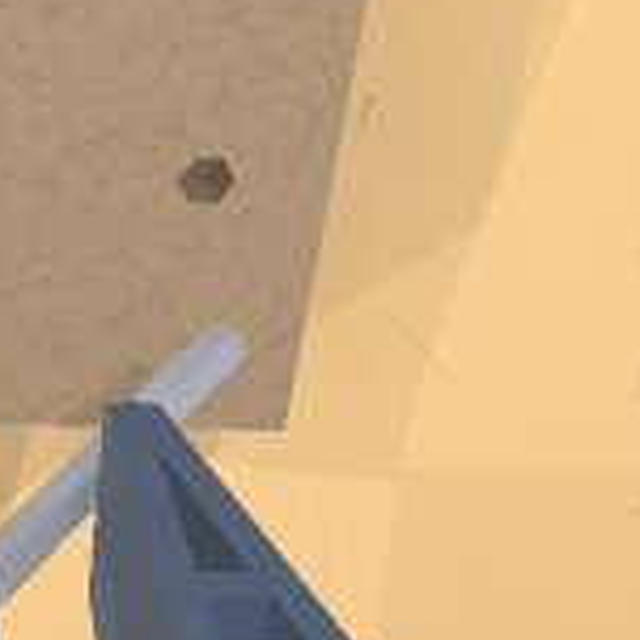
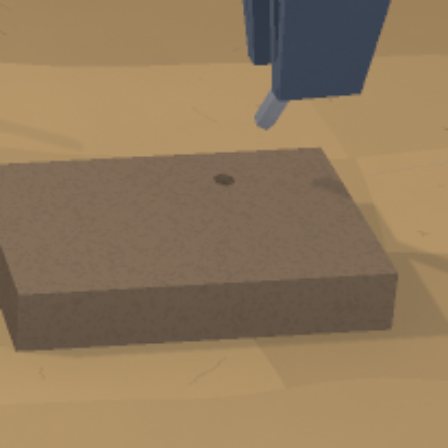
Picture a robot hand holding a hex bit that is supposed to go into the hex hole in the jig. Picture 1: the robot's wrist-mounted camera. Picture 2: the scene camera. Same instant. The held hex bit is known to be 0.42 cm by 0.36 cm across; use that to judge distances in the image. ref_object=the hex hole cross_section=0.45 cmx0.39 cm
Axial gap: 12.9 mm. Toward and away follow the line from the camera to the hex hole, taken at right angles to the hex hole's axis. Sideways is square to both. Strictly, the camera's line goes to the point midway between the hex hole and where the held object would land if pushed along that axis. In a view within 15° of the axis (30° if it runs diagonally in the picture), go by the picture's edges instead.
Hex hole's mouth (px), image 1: (206,181)
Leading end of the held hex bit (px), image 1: (223,344)
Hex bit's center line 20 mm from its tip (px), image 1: (98,468)
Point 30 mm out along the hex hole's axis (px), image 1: (277,387)
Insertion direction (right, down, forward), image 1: [-0.01, -0.58, 0.82]
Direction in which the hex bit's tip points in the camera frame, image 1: [0.56, -0.47, 0.68]
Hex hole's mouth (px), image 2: (224,179)
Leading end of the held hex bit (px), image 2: (263,121)
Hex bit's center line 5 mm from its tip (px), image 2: (270,110)
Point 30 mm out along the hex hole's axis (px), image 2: (235,47)
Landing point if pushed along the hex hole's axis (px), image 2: (258,177)
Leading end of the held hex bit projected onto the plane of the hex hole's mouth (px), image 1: (196,260)
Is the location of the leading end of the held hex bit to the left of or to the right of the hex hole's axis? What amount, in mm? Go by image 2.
7 mm right
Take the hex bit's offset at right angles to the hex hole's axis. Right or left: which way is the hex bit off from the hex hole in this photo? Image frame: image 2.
It's off to the right.
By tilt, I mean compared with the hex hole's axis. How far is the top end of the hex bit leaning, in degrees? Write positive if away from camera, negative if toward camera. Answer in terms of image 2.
-33.0°
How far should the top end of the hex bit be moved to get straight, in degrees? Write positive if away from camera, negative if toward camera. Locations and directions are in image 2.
+33.0°
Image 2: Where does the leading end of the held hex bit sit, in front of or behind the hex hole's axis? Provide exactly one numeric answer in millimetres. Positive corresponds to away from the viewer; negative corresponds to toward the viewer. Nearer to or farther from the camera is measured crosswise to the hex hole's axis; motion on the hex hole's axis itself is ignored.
3
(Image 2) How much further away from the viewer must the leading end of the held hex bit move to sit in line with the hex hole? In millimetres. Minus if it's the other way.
-3
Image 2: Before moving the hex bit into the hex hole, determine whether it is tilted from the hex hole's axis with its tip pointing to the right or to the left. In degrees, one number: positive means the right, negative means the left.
-12.0
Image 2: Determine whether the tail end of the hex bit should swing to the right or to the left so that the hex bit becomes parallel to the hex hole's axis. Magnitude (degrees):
12.0 degrees left
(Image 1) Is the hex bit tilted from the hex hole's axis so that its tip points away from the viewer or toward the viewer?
Away
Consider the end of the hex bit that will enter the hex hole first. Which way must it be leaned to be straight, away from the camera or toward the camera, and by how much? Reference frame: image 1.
Toward the camera, 14.7°
